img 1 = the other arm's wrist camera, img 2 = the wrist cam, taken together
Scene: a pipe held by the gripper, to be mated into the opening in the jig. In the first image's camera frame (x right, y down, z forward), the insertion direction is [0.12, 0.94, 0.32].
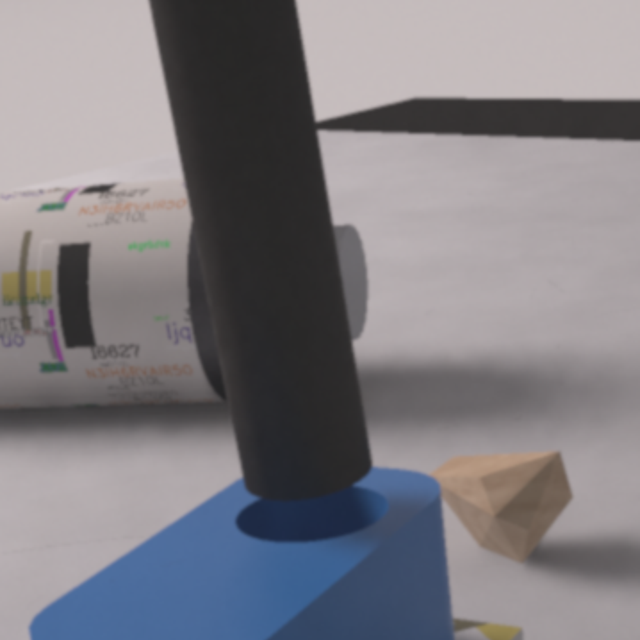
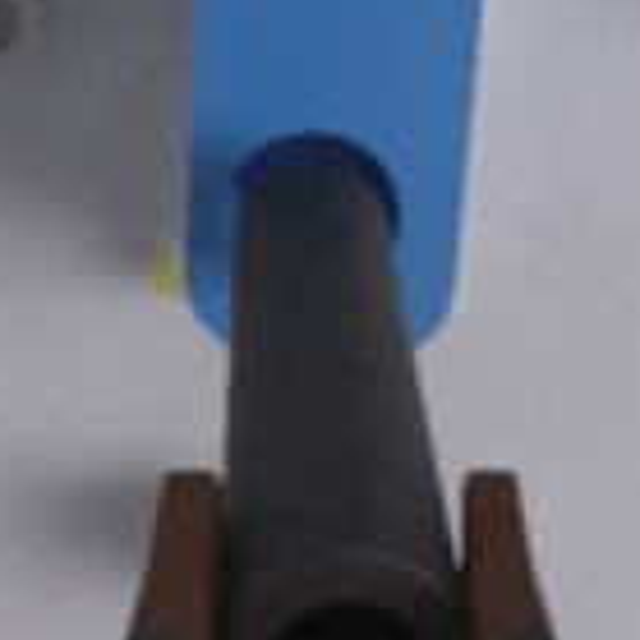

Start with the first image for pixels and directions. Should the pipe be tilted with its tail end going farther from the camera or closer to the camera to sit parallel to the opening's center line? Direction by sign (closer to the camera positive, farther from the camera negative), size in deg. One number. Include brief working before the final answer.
If it were straight, the pipe would be seen about 70° from end-on
It's seen about 68° from end-on
Its tail end leans 70 - 68 = 2° closer to the camera, so its leading end points farther from the camera
So: -2
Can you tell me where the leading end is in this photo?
(308, 473)
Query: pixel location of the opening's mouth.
(311, 512)
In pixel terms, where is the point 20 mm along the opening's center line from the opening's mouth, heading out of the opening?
(298, 400)
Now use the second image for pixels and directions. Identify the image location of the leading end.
(311, 237)
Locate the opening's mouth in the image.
(311, 216)
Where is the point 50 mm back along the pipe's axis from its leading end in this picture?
(322, 375)
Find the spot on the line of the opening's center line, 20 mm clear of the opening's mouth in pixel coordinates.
(311, 271)
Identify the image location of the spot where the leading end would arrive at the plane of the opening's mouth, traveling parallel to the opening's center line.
(311, 218)
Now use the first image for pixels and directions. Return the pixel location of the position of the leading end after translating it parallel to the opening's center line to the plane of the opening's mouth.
(312, 511)
